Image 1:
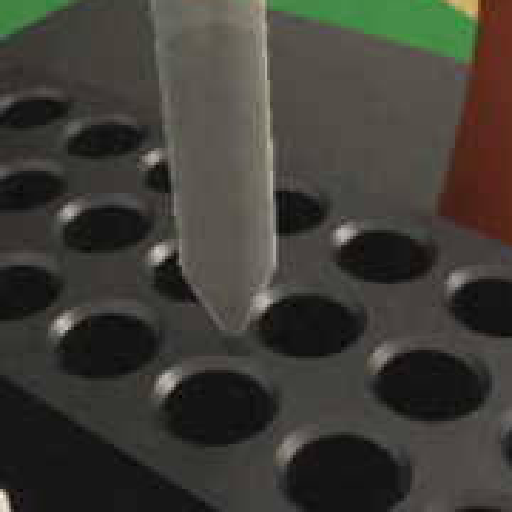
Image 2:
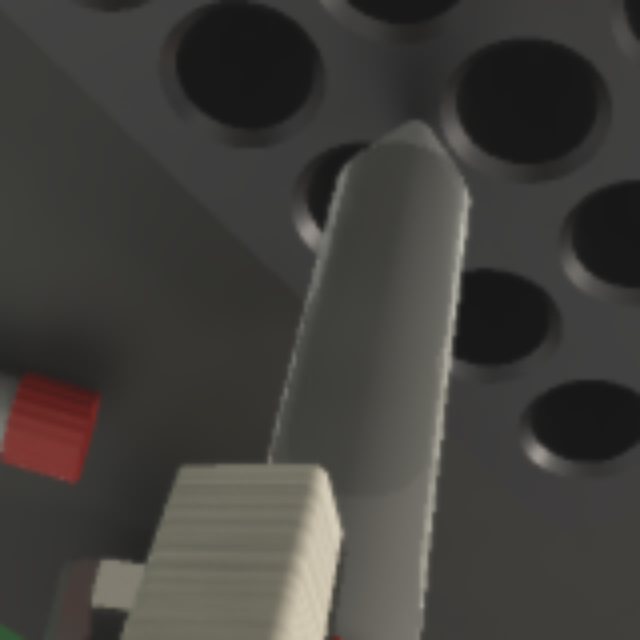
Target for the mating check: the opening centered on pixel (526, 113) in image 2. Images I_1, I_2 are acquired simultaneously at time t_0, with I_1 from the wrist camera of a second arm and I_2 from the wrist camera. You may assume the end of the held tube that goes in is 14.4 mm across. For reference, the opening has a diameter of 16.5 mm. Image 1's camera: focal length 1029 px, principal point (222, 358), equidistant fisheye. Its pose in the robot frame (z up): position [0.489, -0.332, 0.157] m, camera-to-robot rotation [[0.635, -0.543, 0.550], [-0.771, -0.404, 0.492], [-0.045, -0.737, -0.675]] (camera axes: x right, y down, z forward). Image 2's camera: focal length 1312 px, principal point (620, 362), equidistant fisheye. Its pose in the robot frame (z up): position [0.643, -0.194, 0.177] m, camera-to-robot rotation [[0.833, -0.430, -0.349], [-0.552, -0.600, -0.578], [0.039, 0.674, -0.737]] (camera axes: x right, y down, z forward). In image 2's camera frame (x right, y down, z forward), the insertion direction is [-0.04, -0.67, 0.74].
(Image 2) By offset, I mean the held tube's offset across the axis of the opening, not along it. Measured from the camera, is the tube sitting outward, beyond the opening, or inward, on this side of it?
Outward
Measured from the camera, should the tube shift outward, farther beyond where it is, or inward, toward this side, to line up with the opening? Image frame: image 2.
Inward
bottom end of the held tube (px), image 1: (234, 328)
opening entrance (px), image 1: (306, 317)
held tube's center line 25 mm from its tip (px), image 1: (223, 198)
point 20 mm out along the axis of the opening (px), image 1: (307, 217)
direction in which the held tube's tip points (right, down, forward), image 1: [0.07, 0.73, 0.68]
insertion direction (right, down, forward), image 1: [0.04, 0.74, 0.67]
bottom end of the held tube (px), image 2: (415, 133)
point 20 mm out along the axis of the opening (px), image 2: (522, 214)
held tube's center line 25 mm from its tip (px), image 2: (388, 268)
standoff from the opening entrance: 2.1 mm
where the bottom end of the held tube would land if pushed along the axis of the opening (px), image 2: (417, 123)
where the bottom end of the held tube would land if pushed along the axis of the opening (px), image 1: (234, 338)
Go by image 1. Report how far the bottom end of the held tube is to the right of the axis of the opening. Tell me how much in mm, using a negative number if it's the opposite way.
-11.8
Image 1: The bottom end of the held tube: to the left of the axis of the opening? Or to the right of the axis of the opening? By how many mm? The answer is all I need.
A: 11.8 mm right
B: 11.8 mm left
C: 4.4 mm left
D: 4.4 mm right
B
